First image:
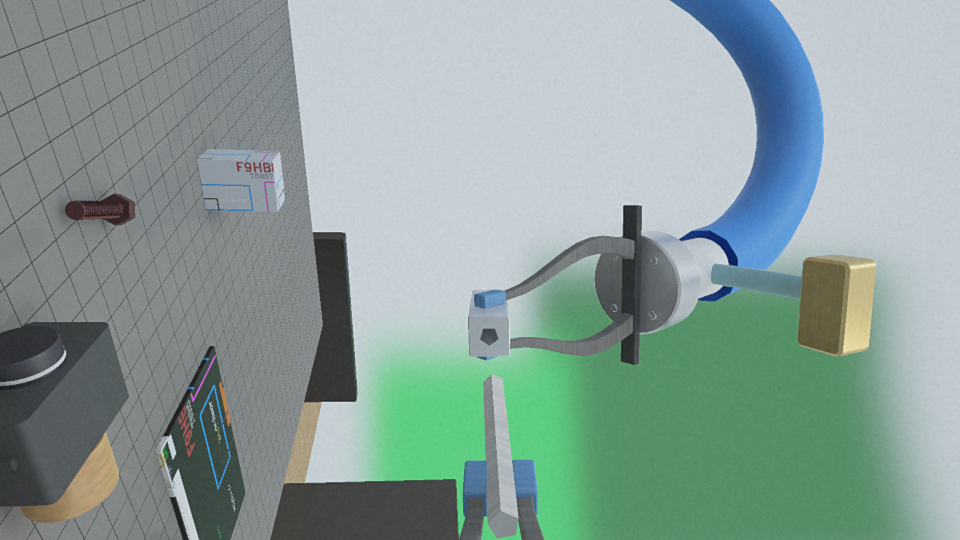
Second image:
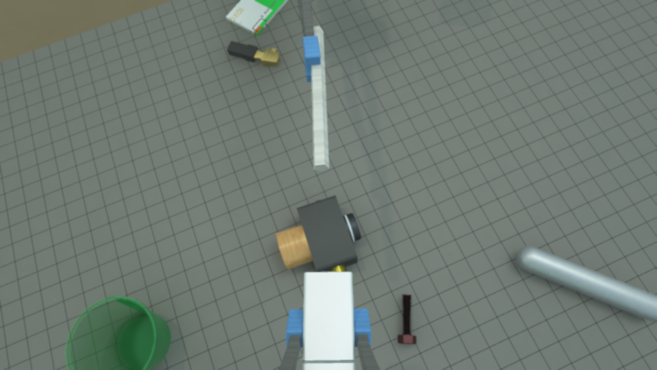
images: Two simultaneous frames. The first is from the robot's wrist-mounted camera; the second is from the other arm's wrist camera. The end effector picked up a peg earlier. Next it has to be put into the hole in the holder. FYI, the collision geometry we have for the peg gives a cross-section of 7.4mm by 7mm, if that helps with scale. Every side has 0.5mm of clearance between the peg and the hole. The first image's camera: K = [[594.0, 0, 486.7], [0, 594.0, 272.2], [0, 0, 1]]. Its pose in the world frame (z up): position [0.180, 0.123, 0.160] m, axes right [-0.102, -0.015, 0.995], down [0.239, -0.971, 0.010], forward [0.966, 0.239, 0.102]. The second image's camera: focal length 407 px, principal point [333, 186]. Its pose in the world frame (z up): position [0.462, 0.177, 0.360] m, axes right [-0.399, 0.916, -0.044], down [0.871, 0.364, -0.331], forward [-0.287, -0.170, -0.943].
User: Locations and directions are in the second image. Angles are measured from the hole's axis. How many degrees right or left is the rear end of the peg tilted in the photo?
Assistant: 2° left.
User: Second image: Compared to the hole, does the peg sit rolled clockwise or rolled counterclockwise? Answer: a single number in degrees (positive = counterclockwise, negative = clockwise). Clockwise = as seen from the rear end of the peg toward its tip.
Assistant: -27
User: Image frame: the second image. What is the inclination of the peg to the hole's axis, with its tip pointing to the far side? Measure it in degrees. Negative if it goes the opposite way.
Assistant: 1
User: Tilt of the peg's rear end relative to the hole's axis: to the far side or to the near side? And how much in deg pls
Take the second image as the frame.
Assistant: 1° to the near side
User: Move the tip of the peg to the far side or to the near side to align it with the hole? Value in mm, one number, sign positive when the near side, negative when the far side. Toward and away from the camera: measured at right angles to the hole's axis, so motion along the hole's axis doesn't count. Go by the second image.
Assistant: -2
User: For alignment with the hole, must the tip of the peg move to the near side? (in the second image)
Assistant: no
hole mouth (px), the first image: [489, 336]
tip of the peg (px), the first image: [493, 383]
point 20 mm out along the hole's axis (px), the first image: [488, 350]
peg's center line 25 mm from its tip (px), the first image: [495, 413]
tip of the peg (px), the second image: [320, 167]
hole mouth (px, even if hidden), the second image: [328, 277]
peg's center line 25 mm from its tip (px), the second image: [319, 122]
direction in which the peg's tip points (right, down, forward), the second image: [0.04, 0.91, -0.41]
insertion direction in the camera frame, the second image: [0.01, 0.90, -0.43]
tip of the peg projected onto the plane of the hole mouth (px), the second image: [320, 276]
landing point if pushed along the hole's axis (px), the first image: [493, 342]
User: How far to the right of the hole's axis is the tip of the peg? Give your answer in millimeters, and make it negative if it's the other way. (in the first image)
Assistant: 2
